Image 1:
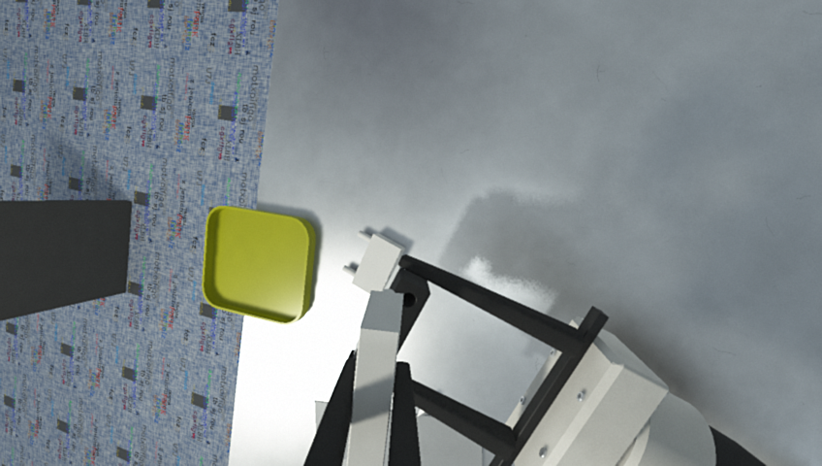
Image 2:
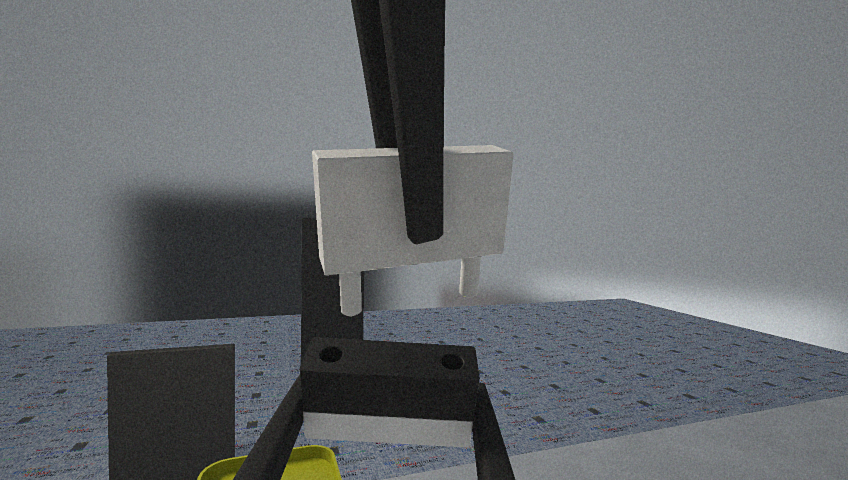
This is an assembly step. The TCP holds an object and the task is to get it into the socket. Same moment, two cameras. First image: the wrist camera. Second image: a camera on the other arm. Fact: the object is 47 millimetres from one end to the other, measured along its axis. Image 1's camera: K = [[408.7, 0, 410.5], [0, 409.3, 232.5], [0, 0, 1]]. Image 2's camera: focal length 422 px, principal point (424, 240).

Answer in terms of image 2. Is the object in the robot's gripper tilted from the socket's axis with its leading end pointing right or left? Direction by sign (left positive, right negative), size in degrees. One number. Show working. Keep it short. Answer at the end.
Leading end at (412, 302)
10 mm back along its center line: (413, 273)
If it were straight, that would be at (414, 274)
The difference has a component of 1.0 px left
At about 3.31 px/mm, that's 1.0 / 3.31 = 0.3 mm
Its back end leans asin(0.3 / 10) = 2° that way, so its leading end points right
Answer: -2

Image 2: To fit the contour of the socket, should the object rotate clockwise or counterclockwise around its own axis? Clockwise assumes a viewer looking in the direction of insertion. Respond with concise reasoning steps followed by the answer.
Across its leading end, its midline runs from (341, 313) to (476, 292)
Matched to the socket, that would run from (341, 300) to (483, 304)
So it's rolled about 21° counterclockwise
Answer: Clockwise

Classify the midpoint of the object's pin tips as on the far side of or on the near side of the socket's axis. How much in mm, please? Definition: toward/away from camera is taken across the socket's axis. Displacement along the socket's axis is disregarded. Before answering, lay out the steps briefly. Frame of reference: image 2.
Image 2: leading end at (412, 302), socket at (391, 357)
Image 1: leading end at (383, 336), socket at (390, 334)
Let g be the gap along the axis, d the offset away from image 2's camera, and s the offset to the right in image 2
s ≈ 5.7 mm
In image 2 it looks 16.7 mm out along the axis: 0.76 g + 0.65 d - 0.02 s = 16.7
In image 1 it looks -2.7 mm across the axis (right is positive): -0.91 d + 0.41 s = -2.7
Solving: g = 17.4 mm, d = 5.5 mm
Answer: Far side, 5.5 mm

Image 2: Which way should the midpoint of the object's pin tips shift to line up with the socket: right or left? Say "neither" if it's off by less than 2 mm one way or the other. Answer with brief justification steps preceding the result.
Leading end at (412, 302), socket at (391, 357)
Gap along the axis ≈ 17.3 mm
Pushed straight in, it lands at (410, 346)
Its miss has a component of 17.8 px right
Scale that way ≈ 3.1 px/mm
Offset = 17.8 / 3.1 = 5.7 mm
Answer: Left

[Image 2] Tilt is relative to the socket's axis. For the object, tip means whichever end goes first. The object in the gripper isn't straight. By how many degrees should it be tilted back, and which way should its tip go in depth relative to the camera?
3°, tip away from the camera

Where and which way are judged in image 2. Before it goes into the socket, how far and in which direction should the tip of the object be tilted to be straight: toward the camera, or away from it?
3° away from the camera

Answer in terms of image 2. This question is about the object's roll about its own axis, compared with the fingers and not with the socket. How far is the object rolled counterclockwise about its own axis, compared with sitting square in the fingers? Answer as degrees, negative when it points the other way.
-3

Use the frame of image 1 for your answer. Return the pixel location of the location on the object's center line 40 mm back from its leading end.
(373, 393)

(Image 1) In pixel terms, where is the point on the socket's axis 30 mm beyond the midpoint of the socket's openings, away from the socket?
(389, 368)

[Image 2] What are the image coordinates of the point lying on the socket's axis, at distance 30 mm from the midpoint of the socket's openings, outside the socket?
(394, 274)

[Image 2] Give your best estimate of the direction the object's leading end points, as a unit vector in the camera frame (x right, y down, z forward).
[-0.03, 0.93, 0.36]

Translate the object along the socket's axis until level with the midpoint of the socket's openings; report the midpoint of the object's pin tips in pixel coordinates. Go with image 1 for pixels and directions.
(384, 319)

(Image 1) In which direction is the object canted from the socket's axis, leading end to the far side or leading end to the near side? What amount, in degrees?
0 degrees
